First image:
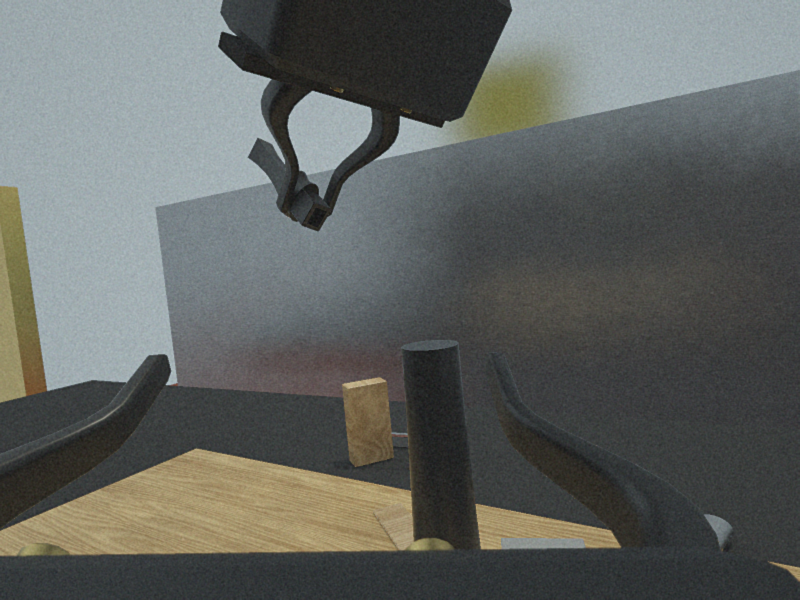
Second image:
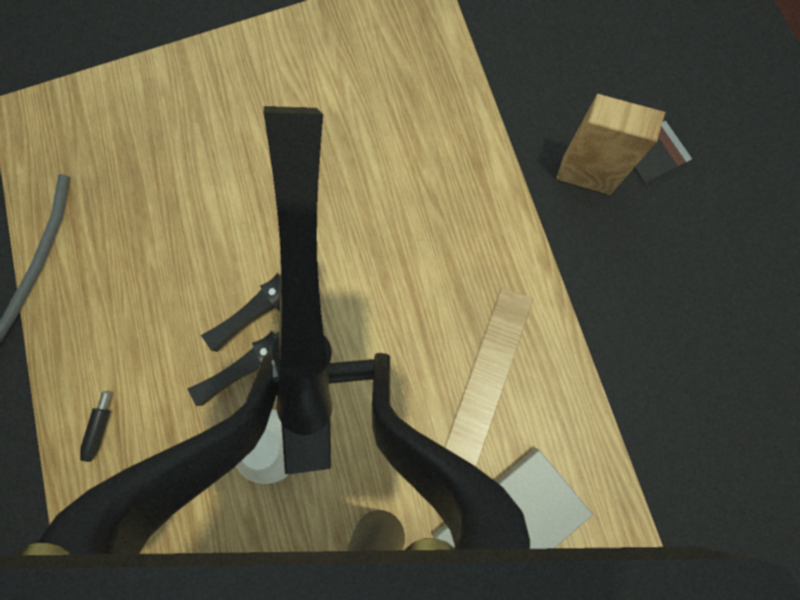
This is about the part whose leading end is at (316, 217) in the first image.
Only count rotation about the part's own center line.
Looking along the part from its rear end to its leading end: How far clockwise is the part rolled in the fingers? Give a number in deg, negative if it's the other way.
-13
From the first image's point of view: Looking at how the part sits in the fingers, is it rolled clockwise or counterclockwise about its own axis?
clockwise
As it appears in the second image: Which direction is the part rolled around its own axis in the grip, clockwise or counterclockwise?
counterclockwise
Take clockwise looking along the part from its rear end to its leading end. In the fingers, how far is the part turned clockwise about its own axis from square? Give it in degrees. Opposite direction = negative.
-13
